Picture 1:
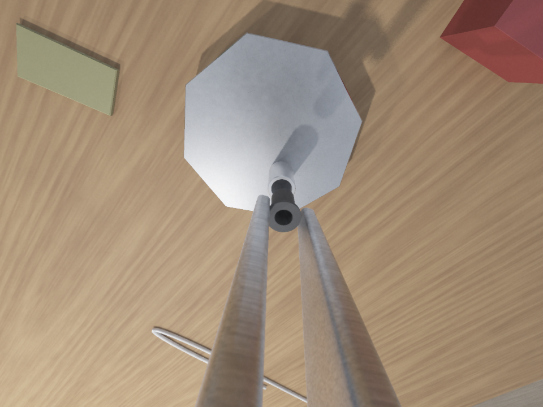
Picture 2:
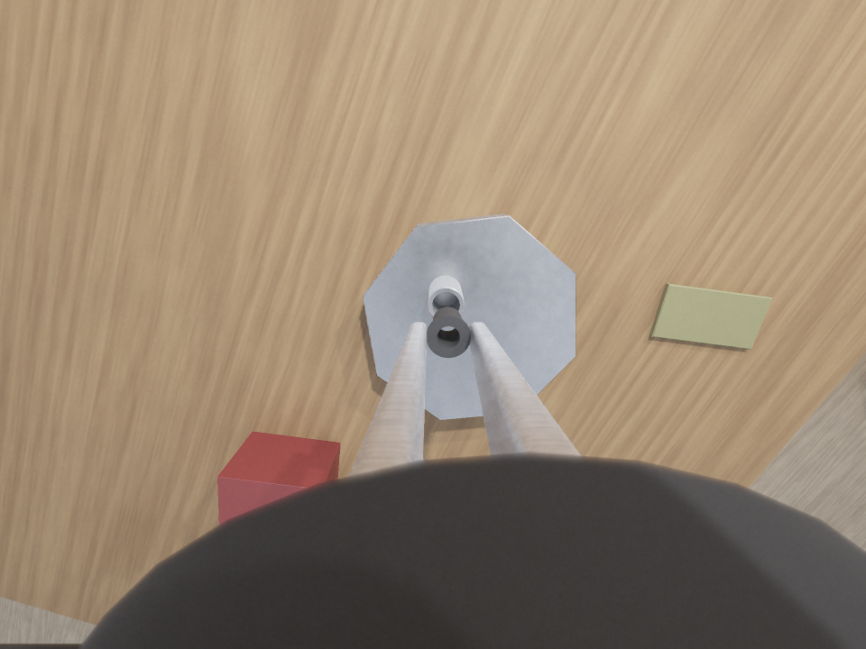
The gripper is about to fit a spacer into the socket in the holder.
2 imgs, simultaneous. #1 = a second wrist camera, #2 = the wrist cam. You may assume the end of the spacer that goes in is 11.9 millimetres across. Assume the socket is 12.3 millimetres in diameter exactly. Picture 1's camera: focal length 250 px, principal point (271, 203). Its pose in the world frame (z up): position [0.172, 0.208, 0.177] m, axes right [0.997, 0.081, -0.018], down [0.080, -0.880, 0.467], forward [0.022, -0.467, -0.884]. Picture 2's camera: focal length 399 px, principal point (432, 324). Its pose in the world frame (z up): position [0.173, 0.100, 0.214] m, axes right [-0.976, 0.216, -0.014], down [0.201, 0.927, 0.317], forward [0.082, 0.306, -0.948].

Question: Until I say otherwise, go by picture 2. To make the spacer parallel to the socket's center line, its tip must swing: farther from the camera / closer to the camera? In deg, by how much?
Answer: 0.0°
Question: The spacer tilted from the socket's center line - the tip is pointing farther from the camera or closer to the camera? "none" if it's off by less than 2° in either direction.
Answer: none
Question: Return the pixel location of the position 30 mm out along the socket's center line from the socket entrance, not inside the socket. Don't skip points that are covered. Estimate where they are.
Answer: (447, 327)
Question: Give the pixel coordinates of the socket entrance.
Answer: (446, 305)
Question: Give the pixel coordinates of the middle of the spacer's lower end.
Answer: (447, 321)
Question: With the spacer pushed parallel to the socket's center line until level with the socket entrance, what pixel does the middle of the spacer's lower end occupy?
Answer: (446, 309)
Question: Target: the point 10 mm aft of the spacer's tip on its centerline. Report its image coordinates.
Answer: (448, 329)
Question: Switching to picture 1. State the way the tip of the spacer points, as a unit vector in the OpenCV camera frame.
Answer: [0.02, -0.47, 0.88]
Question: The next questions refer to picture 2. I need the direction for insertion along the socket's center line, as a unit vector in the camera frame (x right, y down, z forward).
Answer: [0.01, -0.32, 0.95]
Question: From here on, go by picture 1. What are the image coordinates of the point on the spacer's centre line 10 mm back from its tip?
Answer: (283, 208)
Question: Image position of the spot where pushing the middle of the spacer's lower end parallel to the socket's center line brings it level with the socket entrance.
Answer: (282, 185)
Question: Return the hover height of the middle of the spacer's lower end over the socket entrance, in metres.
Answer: 0.0165
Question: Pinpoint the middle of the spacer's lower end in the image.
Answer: (282, 198)
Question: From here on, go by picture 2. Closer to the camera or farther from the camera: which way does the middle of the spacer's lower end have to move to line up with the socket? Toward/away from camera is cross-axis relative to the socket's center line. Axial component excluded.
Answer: Closer
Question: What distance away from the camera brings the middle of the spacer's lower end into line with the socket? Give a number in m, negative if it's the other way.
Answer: -0.0019
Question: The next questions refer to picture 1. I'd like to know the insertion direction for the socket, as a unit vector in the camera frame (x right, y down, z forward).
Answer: [0.02, -0.47, 0.88]
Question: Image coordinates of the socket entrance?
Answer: (281, 189)
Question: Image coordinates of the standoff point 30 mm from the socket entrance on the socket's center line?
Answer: (282, 215)
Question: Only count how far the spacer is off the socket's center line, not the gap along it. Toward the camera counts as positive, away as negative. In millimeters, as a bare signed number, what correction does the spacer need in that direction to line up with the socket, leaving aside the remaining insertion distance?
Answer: -1.9
